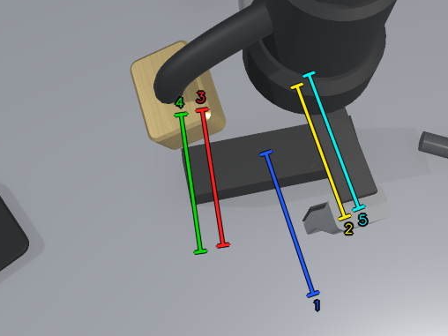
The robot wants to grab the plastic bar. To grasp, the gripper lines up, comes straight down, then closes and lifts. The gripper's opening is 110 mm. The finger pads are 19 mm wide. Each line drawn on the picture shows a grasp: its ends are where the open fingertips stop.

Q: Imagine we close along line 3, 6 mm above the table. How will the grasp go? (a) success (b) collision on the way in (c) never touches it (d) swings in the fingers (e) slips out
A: a
